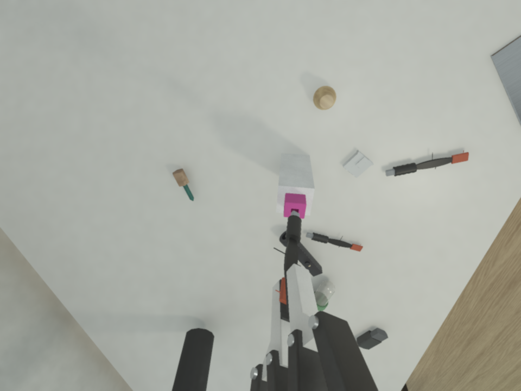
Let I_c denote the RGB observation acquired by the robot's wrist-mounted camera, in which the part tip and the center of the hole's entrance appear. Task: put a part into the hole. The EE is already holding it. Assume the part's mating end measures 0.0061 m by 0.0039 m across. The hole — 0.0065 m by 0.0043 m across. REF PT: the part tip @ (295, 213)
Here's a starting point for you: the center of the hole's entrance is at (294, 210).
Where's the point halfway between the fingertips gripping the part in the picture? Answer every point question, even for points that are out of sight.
(290, 279)

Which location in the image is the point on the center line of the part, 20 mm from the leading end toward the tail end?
(293, 231)

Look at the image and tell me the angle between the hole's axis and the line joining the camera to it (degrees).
36

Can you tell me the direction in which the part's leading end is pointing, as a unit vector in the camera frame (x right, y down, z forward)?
[0.17, -0.56, 0.81]

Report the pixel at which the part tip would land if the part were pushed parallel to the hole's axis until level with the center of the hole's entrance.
(295, 204)

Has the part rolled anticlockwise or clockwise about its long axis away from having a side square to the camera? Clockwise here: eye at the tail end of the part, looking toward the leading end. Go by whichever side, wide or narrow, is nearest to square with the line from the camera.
clockwise

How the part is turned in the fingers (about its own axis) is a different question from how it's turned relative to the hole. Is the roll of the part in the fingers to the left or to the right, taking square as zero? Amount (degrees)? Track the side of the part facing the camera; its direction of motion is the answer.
Unclear from this view: somewhere between 16° left and 23° right. I'd look again from closer, or from another side.

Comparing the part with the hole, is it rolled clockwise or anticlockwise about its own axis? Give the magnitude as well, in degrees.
Unclear from this view: somewhere between 40° clockwise and 1° clockwise. I'd look again from closer, or from another side.

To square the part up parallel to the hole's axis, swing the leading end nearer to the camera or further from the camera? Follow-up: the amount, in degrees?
2° further

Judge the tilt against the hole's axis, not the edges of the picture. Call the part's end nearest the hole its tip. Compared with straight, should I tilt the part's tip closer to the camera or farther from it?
Farther from the camera.

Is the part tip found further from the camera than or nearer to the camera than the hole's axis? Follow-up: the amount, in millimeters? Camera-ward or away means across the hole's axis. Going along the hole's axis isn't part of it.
5.9 mm nearer

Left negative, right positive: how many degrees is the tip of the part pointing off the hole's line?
4°
